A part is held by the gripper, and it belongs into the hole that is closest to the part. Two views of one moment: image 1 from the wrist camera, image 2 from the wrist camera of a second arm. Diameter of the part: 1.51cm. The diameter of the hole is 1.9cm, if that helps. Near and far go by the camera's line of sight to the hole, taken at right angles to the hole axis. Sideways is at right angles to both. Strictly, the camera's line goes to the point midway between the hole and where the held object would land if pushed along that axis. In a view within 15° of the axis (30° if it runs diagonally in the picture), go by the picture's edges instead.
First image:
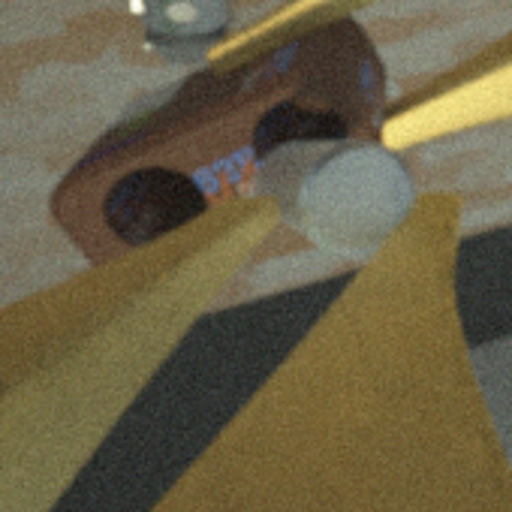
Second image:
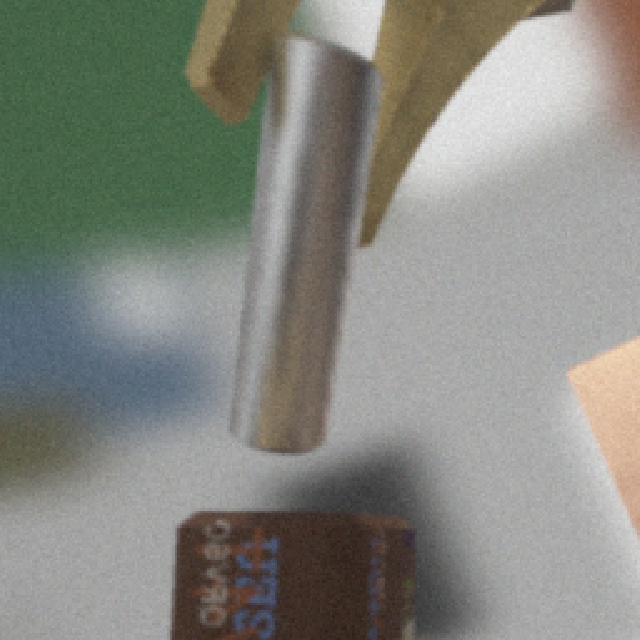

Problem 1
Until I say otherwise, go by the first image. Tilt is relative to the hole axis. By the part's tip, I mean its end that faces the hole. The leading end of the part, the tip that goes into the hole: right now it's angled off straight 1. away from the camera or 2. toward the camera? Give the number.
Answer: 1
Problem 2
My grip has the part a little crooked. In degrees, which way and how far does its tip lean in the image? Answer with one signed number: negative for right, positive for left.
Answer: 8.1°
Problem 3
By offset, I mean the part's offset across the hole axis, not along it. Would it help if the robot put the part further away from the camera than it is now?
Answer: No
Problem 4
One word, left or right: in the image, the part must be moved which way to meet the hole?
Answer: left
